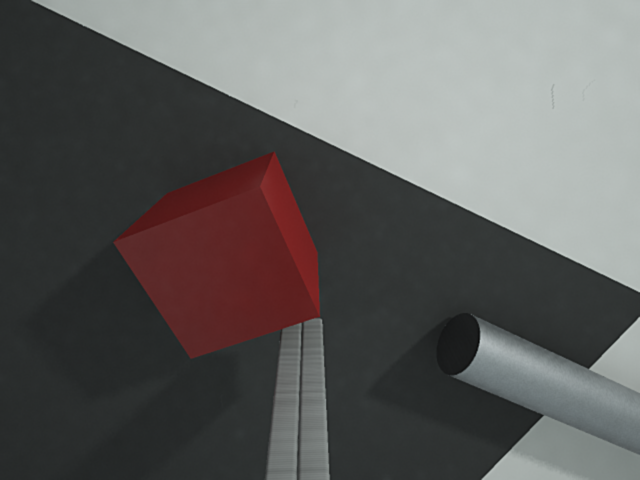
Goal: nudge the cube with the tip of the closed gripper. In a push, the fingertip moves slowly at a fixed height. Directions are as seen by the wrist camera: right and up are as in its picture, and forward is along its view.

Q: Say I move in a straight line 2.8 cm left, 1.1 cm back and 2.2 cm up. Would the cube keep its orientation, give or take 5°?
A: No.

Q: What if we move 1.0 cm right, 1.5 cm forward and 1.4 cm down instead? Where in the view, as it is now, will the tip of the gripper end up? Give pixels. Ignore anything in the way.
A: (331, 374)

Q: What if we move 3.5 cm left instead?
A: (197, 348)

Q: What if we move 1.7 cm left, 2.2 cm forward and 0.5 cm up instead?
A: (262, 319)

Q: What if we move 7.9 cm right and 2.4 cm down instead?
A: (540, 422)
